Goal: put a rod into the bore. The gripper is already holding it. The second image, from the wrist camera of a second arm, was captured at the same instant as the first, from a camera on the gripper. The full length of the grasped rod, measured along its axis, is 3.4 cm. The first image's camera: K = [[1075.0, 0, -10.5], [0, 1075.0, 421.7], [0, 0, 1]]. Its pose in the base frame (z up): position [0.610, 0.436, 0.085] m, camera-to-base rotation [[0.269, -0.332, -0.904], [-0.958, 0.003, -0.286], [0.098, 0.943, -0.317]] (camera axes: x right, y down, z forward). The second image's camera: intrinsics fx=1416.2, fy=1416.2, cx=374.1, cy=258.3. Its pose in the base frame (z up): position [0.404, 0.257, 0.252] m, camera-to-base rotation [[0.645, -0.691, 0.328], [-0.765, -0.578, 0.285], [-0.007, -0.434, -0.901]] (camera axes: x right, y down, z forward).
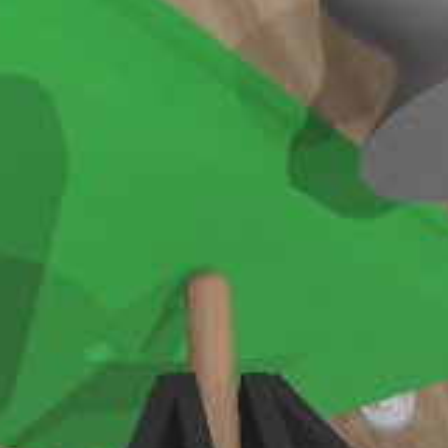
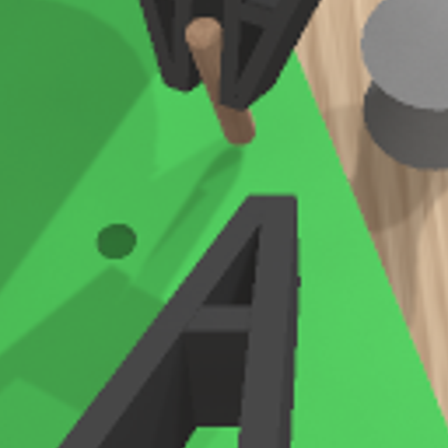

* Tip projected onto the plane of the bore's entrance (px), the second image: (243, 140)

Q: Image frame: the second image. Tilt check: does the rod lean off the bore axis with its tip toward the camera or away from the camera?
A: Toward
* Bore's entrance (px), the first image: (101, 352)

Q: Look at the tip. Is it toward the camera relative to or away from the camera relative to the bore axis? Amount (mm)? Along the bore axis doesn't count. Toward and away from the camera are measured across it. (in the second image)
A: Away, 14 mm

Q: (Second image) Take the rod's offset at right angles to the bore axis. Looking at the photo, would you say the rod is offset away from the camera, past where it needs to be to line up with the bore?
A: Yes

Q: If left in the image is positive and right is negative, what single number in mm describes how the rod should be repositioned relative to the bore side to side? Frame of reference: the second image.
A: +27 mm

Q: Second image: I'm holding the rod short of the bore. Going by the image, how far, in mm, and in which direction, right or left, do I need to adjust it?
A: 27 mm, left
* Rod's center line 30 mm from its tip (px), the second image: (208, 45)
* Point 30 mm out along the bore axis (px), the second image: (84, 159)
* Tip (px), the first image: (206, 273)
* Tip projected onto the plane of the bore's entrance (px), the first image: (204, 266)
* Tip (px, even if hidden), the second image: (242, 137)
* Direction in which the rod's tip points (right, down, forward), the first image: [0.00, -0.96, 0.29]

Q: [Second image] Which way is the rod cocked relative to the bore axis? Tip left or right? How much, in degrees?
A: Right, 5°
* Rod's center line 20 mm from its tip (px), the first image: (214, 411)
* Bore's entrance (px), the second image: (116, 241)
